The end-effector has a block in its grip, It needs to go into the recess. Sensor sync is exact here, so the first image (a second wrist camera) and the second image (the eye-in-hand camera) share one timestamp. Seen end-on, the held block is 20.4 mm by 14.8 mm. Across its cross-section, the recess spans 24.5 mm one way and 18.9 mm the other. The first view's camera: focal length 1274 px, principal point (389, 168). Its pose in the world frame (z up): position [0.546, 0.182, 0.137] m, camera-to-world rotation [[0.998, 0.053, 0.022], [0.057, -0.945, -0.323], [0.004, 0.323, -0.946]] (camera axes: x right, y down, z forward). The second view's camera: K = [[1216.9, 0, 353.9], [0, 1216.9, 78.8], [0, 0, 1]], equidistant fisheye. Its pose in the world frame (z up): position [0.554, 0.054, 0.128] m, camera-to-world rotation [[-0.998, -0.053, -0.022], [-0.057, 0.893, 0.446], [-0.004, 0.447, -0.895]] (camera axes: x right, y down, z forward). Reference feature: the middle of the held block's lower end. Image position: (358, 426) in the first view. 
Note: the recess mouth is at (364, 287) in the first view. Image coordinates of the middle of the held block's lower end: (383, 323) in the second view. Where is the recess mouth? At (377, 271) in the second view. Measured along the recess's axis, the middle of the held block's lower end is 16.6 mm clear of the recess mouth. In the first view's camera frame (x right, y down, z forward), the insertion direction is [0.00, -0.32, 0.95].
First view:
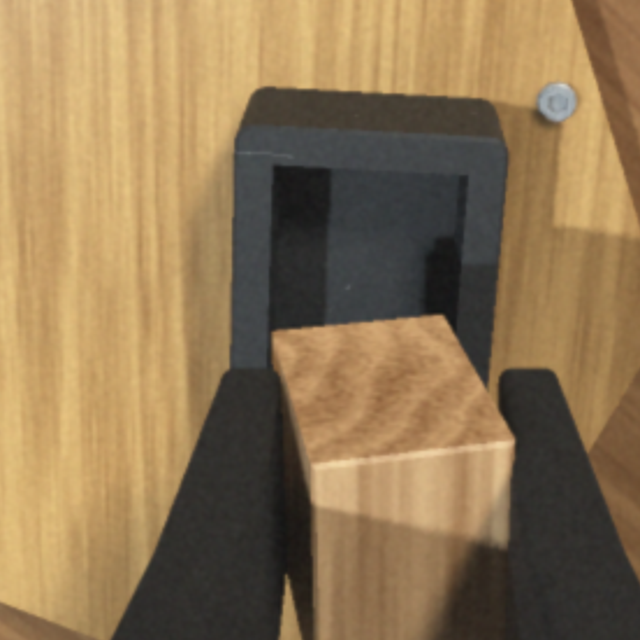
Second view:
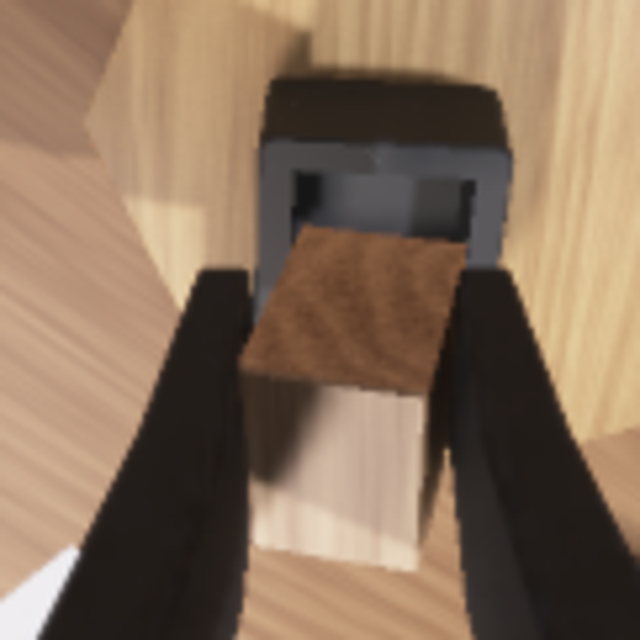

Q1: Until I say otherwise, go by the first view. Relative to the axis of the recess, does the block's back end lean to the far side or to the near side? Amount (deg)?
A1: 0 degrees
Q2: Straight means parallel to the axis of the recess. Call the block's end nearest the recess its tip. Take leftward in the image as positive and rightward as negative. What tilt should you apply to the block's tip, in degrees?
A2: -12°
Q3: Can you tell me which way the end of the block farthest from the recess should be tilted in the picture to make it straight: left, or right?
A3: Left
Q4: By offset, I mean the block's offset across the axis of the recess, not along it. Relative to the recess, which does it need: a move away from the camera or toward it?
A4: toward
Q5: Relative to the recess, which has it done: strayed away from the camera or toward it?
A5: away
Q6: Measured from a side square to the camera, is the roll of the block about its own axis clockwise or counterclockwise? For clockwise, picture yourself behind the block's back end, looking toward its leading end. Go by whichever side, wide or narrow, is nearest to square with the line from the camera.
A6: Clockwise
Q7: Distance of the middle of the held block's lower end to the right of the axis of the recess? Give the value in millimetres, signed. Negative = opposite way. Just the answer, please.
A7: 0
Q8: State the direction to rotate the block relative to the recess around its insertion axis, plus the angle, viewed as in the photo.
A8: clockwise, 3°
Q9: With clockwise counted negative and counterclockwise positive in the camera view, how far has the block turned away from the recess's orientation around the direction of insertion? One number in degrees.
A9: +3°
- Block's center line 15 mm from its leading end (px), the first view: (395, 526)
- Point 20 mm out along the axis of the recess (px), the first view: (360, 385)
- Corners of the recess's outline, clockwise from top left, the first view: (272, 164), (468, 175), (450, 401), (265, 392)
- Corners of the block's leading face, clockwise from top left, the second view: (304, 223), (467, 242), (456, 414), (308, 394)
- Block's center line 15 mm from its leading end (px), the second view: (348, 428)
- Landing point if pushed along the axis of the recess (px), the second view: (380, 226)
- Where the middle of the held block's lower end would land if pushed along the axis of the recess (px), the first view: (361, 341)
